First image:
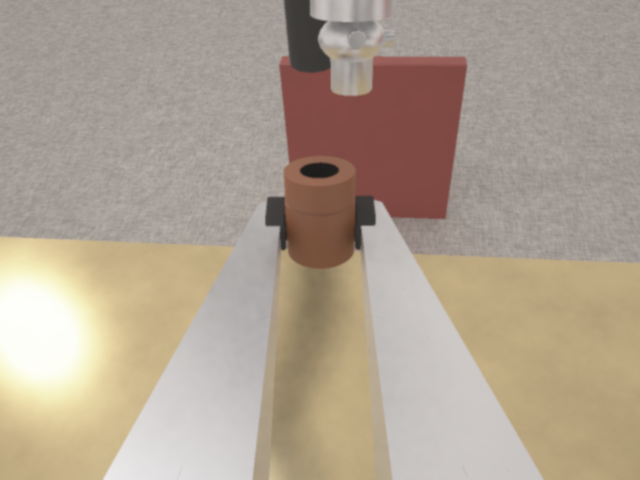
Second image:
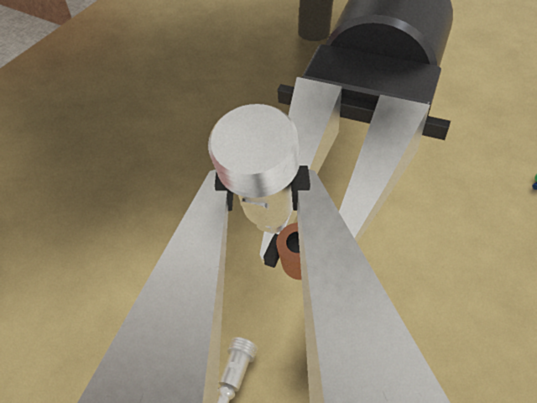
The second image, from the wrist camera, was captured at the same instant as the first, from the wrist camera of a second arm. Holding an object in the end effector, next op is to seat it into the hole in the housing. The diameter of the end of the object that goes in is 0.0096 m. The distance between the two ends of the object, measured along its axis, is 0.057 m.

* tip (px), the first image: (351, 89)
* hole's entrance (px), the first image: (319, 170)
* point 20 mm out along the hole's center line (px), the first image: (317, 90)
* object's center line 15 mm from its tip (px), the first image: (352, 22)
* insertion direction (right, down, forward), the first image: [0.02, 0.85, 0.52]
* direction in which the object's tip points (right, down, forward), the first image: [0.02, 0.85, 0.52]
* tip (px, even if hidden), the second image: (273, 222)
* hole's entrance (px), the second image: (297, 242)
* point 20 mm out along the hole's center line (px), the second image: (294, 222)
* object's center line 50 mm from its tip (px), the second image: (255, 151)
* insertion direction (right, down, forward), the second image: [0.11, 0.45, 0.88]
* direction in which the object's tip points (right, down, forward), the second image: [0.11, 0.45, 0.88]
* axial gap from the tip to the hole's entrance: 19.2 mm
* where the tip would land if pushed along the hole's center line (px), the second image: (278, 241)
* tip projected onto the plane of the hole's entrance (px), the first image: (350, 165)
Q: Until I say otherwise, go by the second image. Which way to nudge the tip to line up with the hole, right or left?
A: right
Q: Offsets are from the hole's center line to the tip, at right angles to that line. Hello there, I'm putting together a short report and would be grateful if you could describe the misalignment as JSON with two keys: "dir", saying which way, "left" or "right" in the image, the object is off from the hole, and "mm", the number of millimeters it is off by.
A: {"dir": "left", "mm": 8.0}
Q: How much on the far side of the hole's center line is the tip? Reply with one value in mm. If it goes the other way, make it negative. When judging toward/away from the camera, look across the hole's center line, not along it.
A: 1.9
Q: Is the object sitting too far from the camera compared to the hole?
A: Yes
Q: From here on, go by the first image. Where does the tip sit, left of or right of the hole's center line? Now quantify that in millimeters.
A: right, 7.8 mm
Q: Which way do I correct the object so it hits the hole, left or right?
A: left
